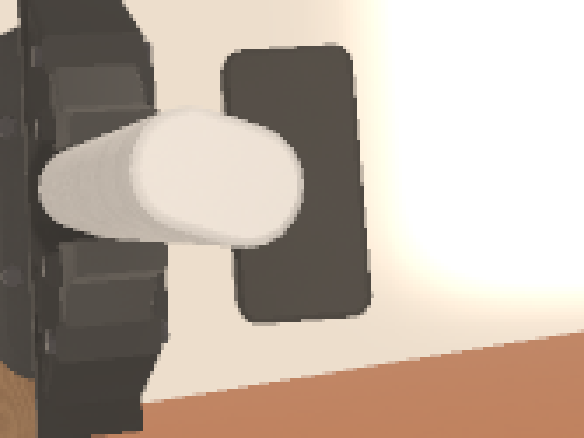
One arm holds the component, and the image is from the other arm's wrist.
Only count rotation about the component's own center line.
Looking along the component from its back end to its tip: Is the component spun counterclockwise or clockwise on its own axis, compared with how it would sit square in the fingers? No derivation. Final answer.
counterclockwise
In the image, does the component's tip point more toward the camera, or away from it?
toward
